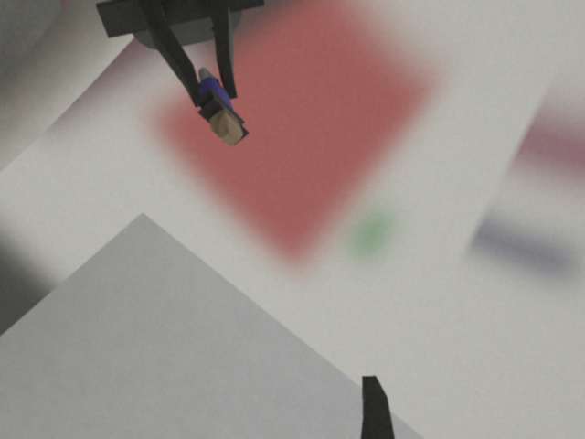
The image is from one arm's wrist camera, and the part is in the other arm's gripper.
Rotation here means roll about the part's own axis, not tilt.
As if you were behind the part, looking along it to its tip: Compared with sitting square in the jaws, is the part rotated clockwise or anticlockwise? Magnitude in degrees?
clockwise, 30 deg
